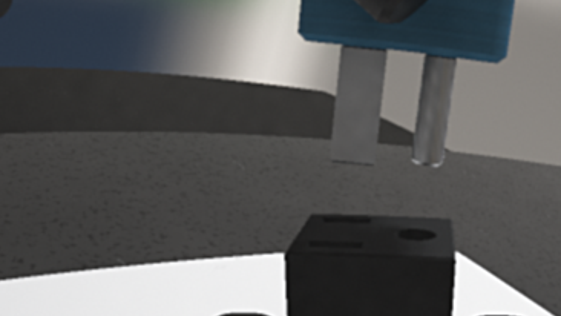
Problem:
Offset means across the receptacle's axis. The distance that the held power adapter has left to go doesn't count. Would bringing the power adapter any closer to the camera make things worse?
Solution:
No
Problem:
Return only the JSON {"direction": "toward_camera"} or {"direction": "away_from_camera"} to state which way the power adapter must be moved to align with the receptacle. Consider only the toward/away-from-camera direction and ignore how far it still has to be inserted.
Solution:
{"direction": "toward_camera"}
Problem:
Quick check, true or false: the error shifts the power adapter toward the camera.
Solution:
False
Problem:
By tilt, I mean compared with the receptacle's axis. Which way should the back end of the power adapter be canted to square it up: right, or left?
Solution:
It should be canted left.
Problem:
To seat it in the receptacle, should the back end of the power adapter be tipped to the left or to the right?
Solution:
left
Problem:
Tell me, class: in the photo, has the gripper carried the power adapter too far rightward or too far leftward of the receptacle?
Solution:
It has carried it too far rightward.
